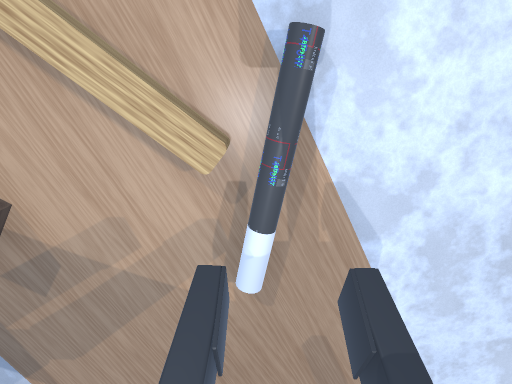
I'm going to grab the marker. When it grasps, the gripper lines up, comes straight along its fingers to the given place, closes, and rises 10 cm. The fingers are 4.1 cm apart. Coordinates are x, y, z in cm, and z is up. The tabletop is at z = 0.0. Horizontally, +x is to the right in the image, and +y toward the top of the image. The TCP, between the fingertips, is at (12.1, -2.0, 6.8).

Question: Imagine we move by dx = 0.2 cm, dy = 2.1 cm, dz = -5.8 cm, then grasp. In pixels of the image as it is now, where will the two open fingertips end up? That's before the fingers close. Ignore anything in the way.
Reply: (243, 176) and (322, 177)

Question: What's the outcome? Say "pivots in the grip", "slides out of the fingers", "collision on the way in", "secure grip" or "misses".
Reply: secure grip

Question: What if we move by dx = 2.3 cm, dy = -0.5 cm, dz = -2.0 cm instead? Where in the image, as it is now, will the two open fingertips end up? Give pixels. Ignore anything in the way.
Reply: (286, 262) and (382, 264)

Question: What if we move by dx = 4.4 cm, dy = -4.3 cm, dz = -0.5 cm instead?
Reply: (336, 359) and (433, 361)

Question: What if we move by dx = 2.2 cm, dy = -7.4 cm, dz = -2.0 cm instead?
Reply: (279, 375) and (360, 377)

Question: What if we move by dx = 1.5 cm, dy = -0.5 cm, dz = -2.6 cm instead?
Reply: (267, 254) and (359, 256)
